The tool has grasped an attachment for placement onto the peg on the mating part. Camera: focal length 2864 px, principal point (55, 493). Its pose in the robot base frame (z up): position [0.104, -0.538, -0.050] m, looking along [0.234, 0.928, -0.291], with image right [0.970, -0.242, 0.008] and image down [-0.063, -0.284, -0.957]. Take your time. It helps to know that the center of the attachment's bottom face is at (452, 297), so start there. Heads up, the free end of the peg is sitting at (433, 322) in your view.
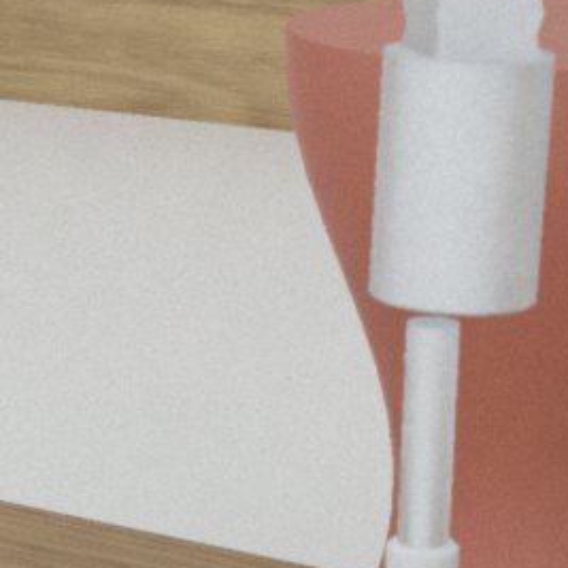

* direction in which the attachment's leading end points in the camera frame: [-0.03, 0.96, 0.29]
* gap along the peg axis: 10.9 mm
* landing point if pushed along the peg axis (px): (446, 411)
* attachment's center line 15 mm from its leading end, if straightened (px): (460, 135)

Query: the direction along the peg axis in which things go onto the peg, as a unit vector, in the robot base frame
[0.00, 0.00, -1.00]

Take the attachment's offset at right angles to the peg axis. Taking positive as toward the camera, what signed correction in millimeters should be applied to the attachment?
-35.7 mm

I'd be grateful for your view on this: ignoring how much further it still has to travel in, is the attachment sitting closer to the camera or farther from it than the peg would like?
closer

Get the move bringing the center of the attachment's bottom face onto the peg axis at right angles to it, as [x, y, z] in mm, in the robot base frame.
[11.8, 33.7, 0.0]

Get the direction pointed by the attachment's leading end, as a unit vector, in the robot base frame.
[-0.02, 0.00, -1.00]

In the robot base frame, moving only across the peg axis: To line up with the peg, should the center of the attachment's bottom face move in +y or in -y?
+y
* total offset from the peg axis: 35.7 mm
